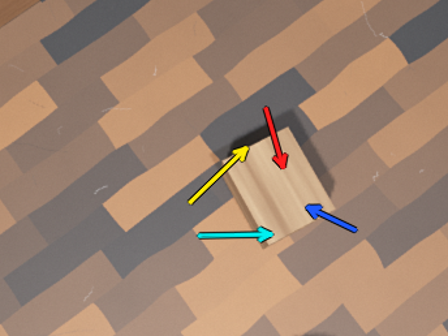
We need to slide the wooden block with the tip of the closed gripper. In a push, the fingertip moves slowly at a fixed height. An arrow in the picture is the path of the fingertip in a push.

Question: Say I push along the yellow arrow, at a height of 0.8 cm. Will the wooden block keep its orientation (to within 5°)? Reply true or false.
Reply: false
